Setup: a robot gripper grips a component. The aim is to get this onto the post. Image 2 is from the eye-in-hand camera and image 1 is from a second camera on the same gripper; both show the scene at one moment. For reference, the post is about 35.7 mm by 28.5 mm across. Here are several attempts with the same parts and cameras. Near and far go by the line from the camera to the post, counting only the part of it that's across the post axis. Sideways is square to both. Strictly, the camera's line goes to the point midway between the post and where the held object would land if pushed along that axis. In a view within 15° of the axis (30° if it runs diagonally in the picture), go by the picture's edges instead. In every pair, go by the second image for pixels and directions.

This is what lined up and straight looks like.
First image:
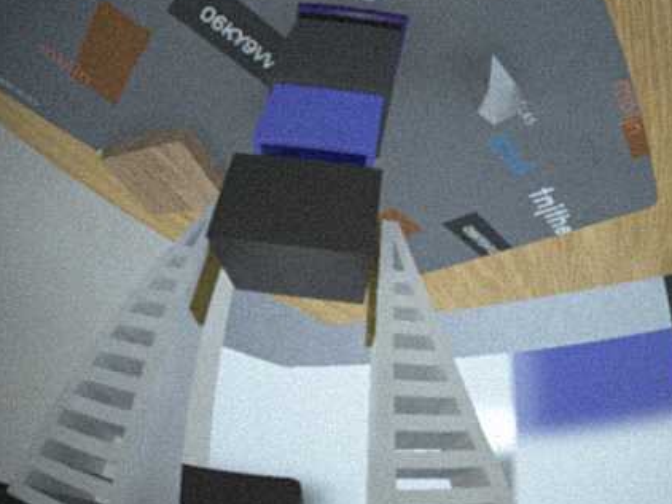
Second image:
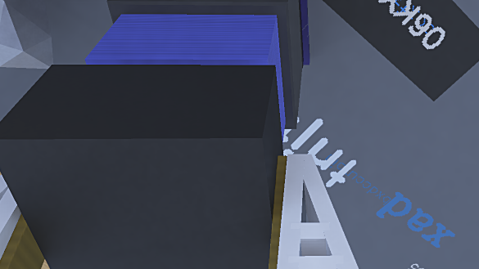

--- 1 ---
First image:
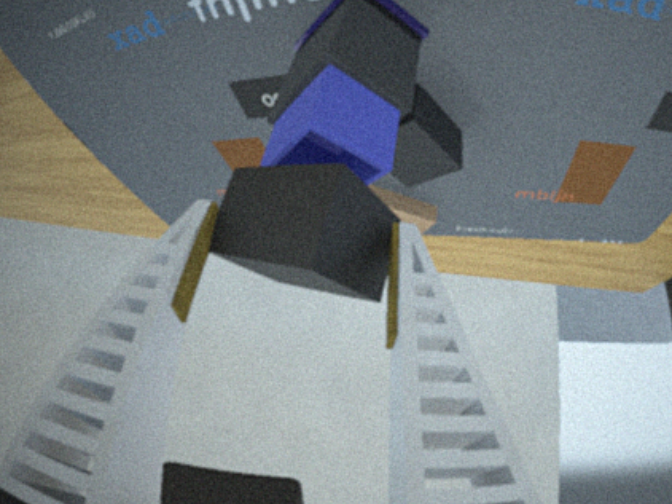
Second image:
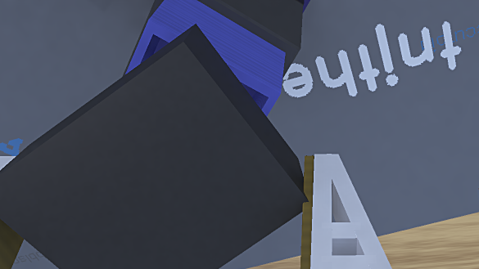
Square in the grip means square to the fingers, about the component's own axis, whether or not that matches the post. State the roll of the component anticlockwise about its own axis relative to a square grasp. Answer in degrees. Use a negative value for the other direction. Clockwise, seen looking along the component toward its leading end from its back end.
33
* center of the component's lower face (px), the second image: [171, 151]
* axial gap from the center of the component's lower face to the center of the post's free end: 7.7 mm
